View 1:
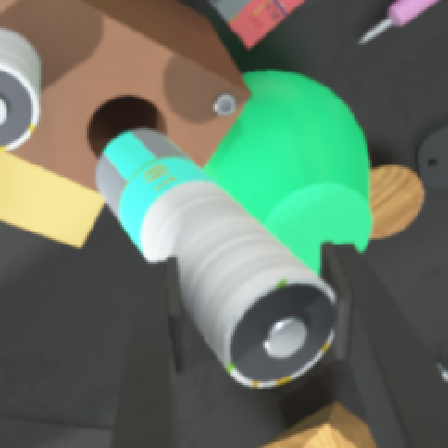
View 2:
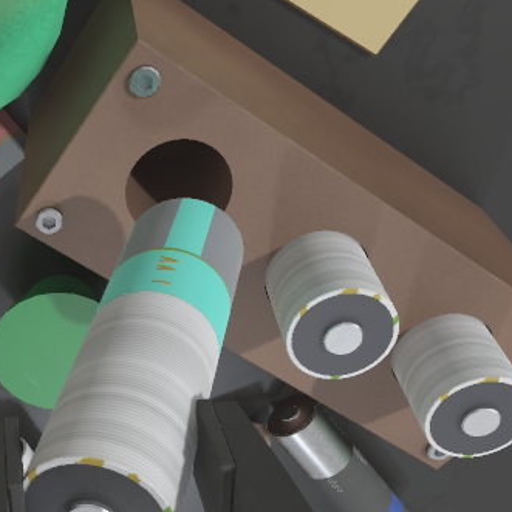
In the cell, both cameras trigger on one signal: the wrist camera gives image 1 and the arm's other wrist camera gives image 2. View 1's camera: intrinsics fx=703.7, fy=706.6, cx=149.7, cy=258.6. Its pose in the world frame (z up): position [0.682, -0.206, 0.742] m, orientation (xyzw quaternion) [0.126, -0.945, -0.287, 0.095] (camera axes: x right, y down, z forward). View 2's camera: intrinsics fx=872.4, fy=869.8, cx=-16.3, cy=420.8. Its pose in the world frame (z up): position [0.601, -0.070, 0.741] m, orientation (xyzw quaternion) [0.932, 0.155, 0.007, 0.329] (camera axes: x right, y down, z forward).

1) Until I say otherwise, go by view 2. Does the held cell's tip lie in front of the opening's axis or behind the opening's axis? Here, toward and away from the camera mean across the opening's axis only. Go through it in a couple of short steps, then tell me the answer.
View 2: leading end at (185, 249), opening at (178, 190)
View 1: leading end at (137, 170), opening at (127, 133)
Let g be the gap along the axis, d the offset away from view 2's camera, and s the offset to the right in view 2
s ≈ -0.9 mm
In view 2 it looks 10.6 mm out along the axis: 0.41 g + 0.91 d + 0.01 s = 10.6
In view 1 it looks 9.1 mm out along the axis: 0.42 g - 0.89 d + 0.14 s = 9.1
Solving: g = 23.9 mm, d = 0.9 mm
=> Behind
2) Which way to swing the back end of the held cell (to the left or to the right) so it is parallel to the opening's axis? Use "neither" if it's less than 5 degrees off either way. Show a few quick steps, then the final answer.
Leading end at (185, 249)
50 mm back along its center line: (127, 420)
If it were straight, that would be at (217, 412)
The difference has a component of 90.8 px to the left
At about 7.15 px/mm, that's 90.8 / 7.15 = 12.7 mm
Its back end leans asin(12.7 / 50) = 15° that way, so its leading end points to the right
=> Right
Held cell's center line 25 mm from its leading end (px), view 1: (177, 215)
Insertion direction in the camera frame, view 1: [-0.11, -0.57, 0.82]
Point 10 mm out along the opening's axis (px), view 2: (182, 211)
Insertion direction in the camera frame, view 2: [0.09, -0.61, 0.78]
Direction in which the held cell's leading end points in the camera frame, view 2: [0.33, -0.64, 0.70]
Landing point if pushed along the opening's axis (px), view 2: (174, 196)
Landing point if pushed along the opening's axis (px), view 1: (129, 129)
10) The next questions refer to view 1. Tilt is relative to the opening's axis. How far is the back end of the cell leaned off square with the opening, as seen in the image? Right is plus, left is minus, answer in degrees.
15°
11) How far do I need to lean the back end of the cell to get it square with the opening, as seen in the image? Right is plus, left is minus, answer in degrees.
-15°
